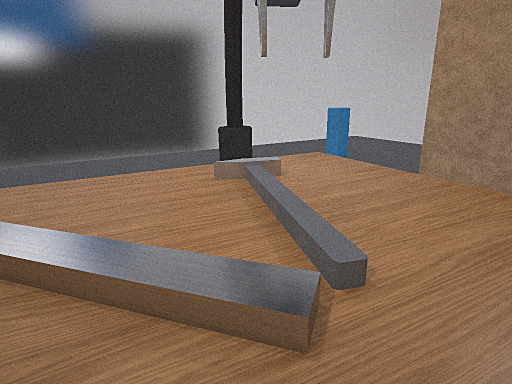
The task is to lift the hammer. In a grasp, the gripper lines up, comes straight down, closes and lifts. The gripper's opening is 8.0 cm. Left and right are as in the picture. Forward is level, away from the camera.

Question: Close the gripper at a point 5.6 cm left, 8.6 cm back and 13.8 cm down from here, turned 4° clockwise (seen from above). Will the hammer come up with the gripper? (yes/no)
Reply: yes
